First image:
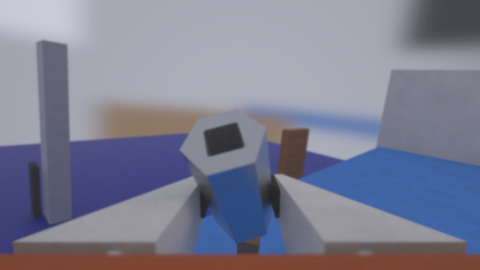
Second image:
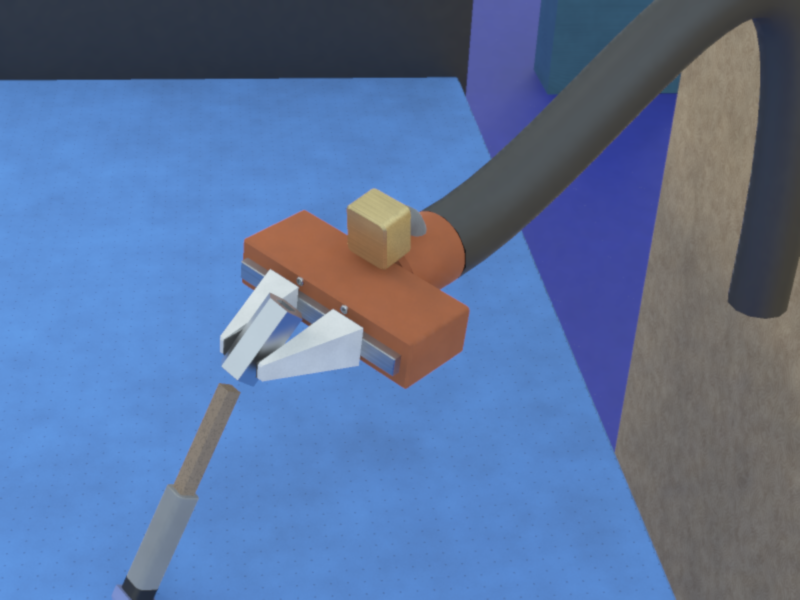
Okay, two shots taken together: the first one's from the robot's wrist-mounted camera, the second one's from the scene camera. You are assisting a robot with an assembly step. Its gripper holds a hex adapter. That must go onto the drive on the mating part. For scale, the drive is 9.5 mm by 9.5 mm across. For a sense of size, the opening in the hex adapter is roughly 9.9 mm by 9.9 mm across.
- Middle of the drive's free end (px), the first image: x=249, y=232
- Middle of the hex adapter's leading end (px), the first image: x=245, y=214
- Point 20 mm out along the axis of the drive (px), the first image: x=250, y=203
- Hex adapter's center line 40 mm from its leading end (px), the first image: x=227, y=151
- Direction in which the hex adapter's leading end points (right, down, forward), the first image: [0.14, 0.68, 0.72]
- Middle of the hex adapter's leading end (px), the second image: x=237, y=373
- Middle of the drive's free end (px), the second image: x=229, y=387
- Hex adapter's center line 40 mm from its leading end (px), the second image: x=280, y=313
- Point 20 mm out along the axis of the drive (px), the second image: x=244, y=355
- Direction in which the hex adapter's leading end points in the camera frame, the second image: [-0.59, 0.80, 0.14]
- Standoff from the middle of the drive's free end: 10 mm
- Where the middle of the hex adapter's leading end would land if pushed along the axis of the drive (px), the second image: x=229, y=389
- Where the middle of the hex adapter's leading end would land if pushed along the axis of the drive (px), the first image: x=244, y=227
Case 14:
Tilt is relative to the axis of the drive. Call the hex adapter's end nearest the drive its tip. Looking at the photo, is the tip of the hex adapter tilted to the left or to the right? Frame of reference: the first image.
To the right.
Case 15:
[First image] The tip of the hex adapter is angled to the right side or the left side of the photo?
It is angled to the right side.
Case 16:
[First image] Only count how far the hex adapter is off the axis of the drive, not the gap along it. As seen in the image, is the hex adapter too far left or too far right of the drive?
Too far left
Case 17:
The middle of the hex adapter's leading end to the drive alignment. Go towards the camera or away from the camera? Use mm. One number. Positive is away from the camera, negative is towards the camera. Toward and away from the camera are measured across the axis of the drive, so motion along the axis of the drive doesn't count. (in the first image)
-2
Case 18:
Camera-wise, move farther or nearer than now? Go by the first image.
Nearer
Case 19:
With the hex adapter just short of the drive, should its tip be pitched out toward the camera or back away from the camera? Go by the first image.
Out toward the camera
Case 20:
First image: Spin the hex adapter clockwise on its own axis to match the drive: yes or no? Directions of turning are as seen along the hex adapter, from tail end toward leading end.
Yes
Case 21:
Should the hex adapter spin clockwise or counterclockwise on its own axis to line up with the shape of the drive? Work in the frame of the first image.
Clockwise
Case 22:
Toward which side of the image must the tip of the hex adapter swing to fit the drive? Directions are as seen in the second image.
Right
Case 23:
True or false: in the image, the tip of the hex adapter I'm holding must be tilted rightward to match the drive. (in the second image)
True
